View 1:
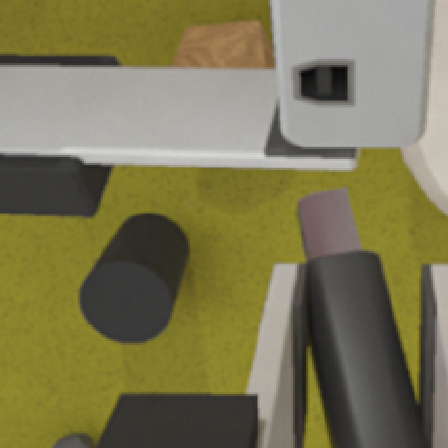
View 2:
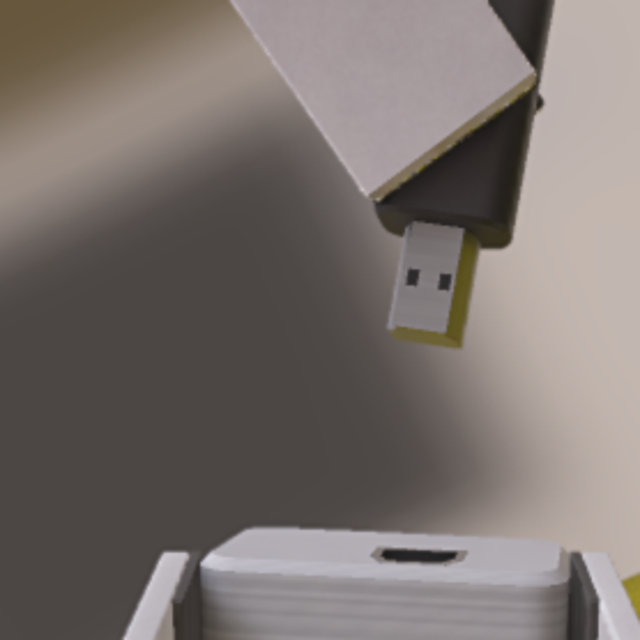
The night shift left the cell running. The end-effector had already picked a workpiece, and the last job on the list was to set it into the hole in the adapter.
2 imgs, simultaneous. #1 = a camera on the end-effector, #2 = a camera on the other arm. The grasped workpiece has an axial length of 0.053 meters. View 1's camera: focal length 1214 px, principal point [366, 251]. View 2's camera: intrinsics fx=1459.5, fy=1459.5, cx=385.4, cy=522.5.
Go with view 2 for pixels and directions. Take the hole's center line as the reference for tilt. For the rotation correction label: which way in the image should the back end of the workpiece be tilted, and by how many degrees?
Left, 9°

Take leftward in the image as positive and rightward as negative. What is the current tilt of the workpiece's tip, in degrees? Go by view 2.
9°

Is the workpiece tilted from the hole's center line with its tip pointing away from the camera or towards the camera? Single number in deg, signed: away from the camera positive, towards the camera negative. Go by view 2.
-12
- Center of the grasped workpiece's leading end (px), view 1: [321, 204]
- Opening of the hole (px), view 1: [323, 83]
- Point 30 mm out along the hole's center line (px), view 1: [320, 236]
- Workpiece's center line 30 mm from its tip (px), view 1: [365, 392]
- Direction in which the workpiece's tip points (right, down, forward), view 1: [-0.22, -0.86, 0.46]
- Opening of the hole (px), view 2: [417, 556]
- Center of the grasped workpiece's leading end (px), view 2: [423, 338]
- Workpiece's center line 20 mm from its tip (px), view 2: [455, 160]
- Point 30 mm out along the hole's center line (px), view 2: [424, 284]
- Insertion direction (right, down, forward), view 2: [-0.02, 0.99, 0.15]
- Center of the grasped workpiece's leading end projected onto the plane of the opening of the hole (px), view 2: [417, 556]
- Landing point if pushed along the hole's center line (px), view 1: [324, 83]

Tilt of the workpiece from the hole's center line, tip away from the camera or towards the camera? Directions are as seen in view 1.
Towards

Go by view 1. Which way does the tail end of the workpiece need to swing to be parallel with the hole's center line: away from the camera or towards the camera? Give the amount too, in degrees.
Towards, 7°
